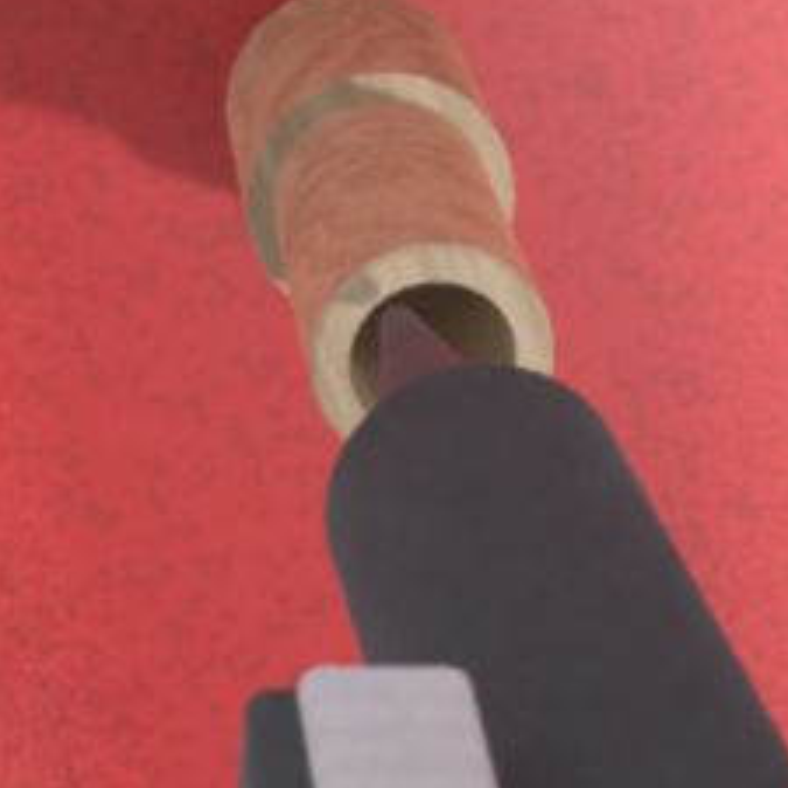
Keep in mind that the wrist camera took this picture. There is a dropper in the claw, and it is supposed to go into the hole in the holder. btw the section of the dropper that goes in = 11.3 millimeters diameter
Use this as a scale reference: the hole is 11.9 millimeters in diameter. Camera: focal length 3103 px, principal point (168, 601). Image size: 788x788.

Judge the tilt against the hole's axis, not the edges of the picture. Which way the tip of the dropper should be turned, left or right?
It should be turned to the right.
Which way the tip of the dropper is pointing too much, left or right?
It points too much to the left.
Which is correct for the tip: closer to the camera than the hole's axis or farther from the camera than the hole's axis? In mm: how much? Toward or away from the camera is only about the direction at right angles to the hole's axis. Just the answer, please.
Closer, 5.4 mm
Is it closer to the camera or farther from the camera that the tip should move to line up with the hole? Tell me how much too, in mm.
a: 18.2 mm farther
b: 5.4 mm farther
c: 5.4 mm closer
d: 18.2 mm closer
b
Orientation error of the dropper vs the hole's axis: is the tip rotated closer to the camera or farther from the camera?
Farther
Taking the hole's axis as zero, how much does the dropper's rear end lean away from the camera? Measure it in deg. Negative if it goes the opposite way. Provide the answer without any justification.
-2
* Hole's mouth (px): (432, 361)
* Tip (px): (397, 320)
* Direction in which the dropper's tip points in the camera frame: [-0.08, -0.42, 0.91]
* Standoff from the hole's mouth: 4.0 mm
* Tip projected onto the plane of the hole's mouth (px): (390, 299)
